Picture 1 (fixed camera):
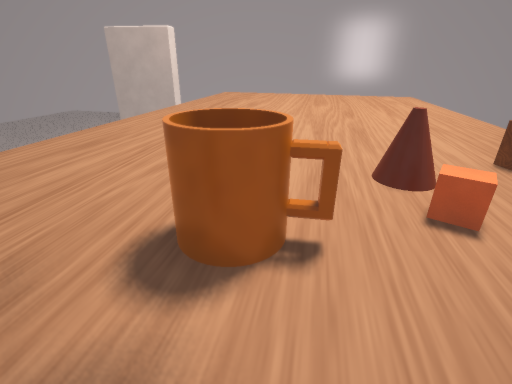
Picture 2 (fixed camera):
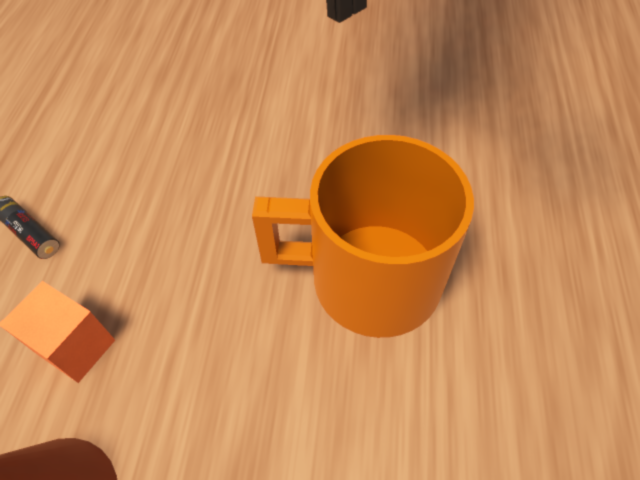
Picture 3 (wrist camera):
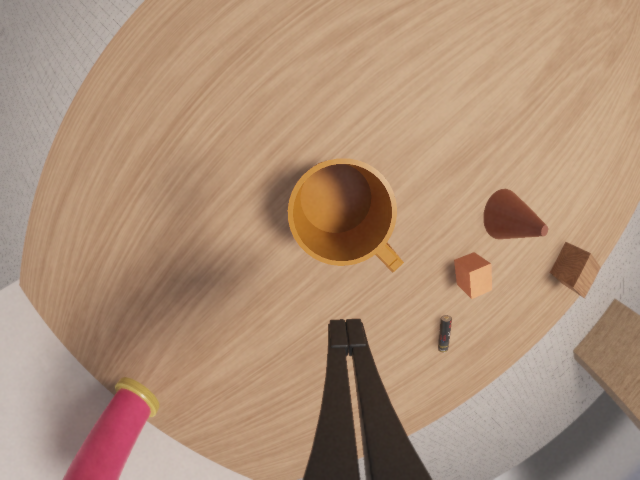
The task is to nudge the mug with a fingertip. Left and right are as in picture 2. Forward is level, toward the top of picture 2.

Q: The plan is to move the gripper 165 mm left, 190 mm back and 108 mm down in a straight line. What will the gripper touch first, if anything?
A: The cone
